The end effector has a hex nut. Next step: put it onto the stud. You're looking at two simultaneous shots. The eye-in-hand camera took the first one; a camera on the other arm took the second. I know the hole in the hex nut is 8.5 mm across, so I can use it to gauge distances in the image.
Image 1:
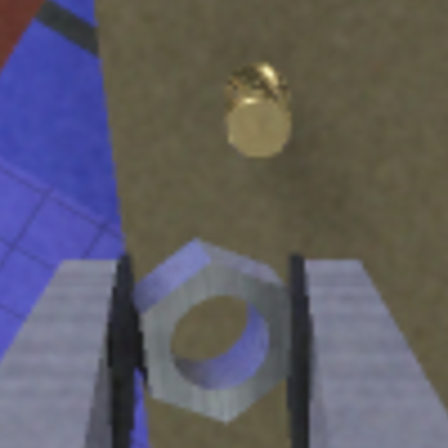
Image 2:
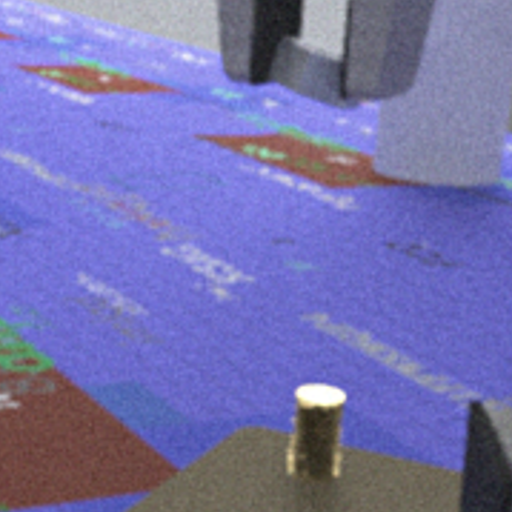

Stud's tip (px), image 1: (258, 129)
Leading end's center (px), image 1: (202, 315)
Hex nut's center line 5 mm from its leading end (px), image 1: (215, 335)
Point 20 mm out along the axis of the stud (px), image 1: (263, 196)
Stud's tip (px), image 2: (320, 394)
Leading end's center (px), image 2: (312, 96)
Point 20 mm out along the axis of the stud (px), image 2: (332, 273)
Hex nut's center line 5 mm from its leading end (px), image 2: (324, 64)
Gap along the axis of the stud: 46.5 mm
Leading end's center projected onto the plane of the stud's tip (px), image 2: (286, 386)
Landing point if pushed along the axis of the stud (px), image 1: (208, 130)
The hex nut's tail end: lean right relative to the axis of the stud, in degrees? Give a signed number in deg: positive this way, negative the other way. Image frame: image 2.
15.2
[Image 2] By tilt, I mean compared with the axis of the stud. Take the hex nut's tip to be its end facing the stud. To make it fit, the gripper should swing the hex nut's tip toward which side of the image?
Right
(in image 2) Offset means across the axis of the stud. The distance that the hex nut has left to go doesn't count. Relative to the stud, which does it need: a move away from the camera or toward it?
toward
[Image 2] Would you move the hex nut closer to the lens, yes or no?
Yes
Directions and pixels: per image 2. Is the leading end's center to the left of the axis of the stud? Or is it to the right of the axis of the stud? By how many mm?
Left, 5.6 mm
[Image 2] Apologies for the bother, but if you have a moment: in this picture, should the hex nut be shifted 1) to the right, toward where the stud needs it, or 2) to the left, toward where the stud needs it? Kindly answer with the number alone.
1
